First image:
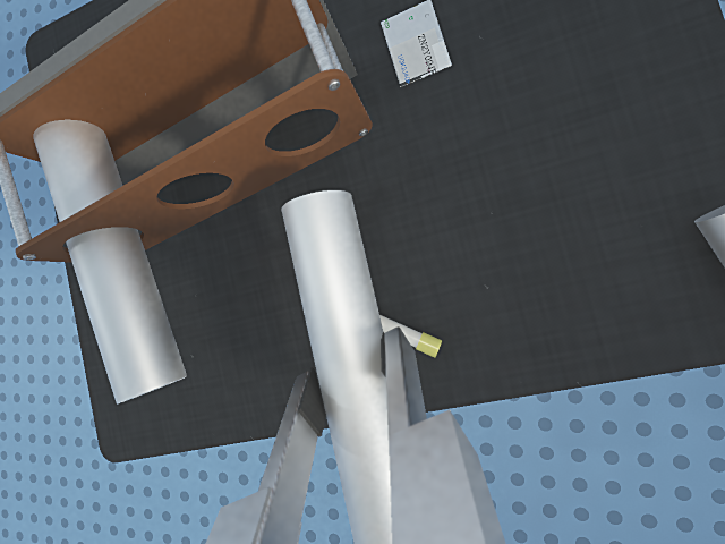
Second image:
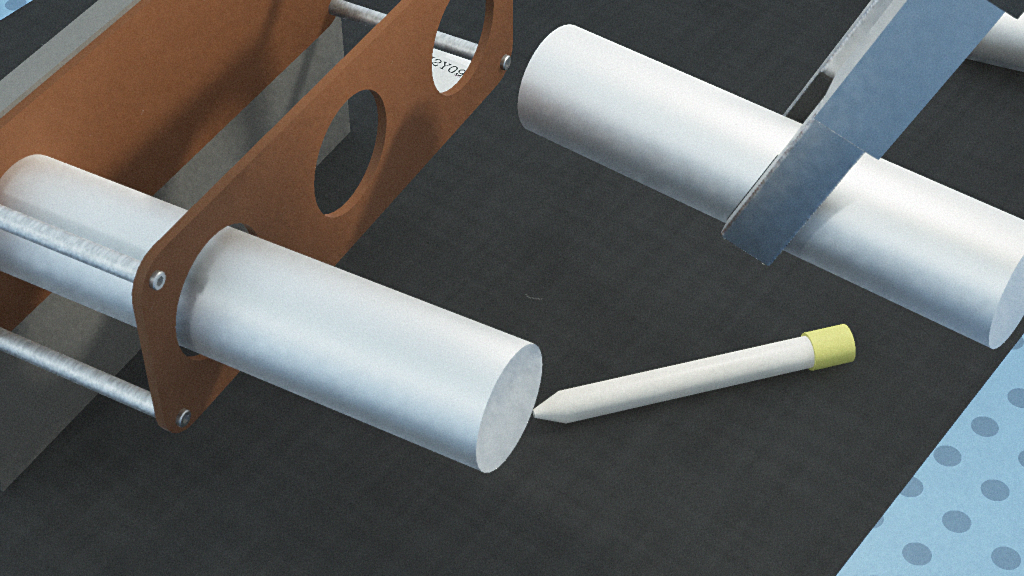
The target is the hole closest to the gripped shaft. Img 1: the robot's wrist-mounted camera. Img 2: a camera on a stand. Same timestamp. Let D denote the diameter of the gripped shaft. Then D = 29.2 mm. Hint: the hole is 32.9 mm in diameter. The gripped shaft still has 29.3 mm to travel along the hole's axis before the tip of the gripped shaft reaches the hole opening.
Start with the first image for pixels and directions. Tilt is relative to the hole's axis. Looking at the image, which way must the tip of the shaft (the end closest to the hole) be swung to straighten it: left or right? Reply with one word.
left

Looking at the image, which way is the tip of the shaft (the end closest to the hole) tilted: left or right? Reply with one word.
right

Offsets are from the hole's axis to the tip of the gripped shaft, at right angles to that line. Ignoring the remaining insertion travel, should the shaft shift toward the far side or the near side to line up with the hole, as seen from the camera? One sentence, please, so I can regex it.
It should shift toward the near side.

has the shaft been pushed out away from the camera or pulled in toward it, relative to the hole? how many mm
pushed out away from the camera, 1.2 mm

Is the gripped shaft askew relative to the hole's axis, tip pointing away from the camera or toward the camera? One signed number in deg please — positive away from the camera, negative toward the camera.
-2

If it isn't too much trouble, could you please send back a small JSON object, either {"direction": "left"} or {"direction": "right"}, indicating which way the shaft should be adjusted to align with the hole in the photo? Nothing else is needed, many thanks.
{"direction": "right"}

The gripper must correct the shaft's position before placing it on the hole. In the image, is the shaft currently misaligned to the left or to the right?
To the left

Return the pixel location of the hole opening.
(303, 134)

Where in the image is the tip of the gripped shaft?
(317, 203)

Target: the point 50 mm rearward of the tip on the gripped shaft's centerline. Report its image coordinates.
(343, 323)

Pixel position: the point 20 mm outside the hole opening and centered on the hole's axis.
(320, 177)

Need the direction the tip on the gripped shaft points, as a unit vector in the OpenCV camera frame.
[-0.23, -0.97, 0.08]

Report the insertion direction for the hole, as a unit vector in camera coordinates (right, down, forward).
[-0.37, -0.92, 0.10]

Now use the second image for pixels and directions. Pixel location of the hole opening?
(463, 35)

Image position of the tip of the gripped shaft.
(552, 78)

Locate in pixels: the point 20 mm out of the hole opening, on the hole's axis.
(530, 57)

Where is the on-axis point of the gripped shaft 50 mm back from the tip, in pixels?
(716, 152)

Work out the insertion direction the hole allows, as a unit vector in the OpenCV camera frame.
[-0.88, -0.33, 0.35]

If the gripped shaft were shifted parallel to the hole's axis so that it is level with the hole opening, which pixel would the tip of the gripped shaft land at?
(453, 46)

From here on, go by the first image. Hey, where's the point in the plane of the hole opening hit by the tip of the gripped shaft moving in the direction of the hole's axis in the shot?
(292, 140)

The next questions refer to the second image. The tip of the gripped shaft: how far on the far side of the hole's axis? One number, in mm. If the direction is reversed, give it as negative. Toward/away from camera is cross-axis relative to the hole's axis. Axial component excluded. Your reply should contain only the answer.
-4.3

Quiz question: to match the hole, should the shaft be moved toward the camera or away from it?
Away from it
